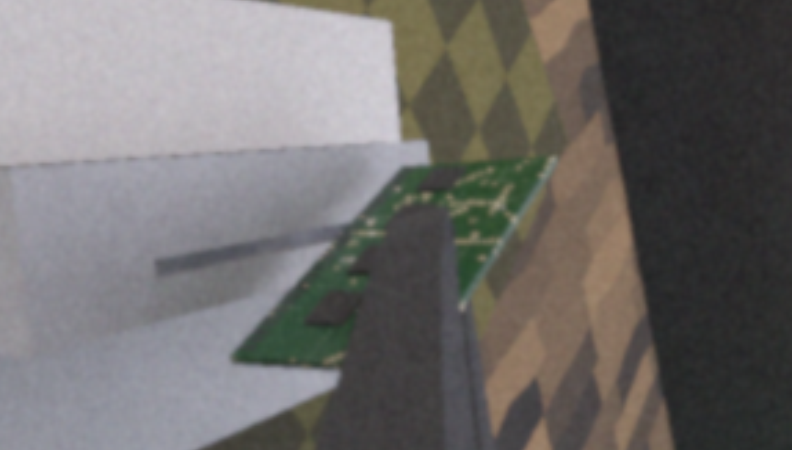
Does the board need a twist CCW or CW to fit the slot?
It needs a 25° twist CW.
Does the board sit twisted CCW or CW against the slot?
It sits twisted 25° CCW.
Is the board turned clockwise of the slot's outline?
No.
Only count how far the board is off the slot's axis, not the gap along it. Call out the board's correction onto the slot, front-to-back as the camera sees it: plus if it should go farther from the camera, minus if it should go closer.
-7.0 mm
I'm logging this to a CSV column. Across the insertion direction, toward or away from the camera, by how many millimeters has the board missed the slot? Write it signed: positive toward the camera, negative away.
-7.0
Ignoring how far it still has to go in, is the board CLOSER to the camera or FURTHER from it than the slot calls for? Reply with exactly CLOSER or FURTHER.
FURTHER
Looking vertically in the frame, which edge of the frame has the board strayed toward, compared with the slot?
The bottom edge
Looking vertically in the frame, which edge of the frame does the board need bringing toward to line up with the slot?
The top edge
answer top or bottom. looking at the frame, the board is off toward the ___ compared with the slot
bottom
